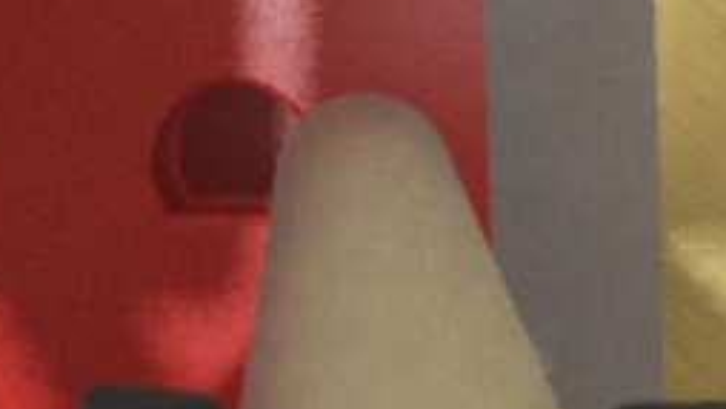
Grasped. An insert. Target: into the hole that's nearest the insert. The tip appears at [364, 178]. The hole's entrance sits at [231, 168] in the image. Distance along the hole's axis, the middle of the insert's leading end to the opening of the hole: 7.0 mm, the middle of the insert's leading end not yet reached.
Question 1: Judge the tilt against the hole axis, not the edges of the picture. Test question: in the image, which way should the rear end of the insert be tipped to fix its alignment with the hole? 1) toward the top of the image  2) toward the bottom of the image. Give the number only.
1

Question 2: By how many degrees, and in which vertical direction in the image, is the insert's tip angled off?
4° up

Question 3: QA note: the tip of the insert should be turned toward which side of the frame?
Right

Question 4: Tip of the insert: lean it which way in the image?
Right
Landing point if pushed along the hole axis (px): [369, 169]

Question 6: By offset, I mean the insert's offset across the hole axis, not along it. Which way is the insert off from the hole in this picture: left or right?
right

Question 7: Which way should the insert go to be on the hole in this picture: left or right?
left
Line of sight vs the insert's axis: 14°
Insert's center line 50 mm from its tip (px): [383, 328]
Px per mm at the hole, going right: 8.2

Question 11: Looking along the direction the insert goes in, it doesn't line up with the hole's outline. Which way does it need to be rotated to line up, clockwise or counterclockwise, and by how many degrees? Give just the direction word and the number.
counterclockwise 2

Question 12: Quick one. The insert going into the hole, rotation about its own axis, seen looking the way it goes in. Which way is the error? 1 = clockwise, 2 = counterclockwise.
1
